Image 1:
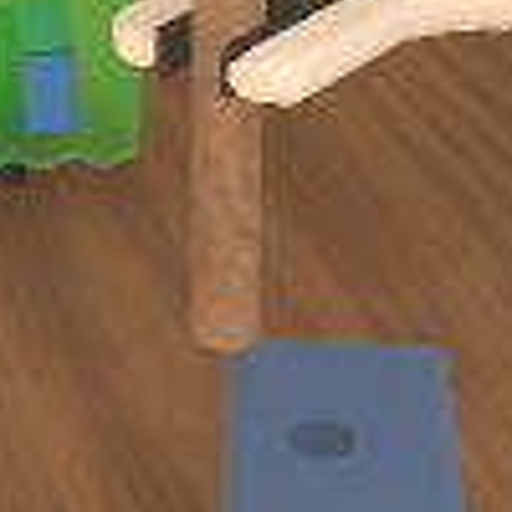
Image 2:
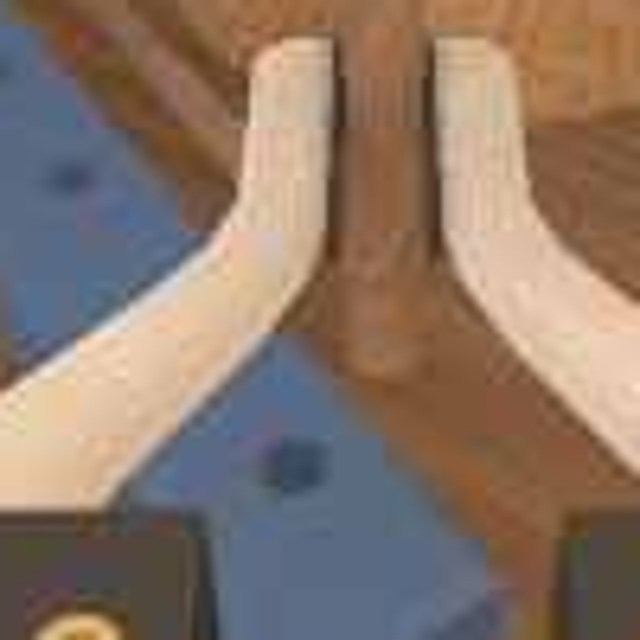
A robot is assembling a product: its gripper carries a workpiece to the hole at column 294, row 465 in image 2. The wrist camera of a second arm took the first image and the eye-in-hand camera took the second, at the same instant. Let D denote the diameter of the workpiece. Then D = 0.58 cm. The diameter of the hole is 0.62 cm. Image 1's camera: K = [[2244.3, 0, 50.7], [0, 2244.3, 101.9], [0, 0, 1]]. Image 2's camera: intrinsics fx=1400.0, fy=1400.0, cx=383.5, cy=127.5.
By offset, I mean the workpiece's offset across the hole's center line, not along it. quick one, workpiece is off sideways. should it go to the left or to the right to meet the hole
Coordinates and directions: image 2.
to the left
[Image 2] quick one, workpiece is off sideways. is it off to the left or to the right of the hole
to the right
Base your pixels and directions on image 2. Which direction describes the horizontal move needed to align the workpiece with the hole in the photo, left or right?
Left
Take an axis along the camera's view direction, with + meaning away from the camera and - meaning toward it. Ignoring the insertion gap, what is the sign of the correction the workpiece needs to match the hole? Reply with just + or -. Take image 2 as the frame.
-
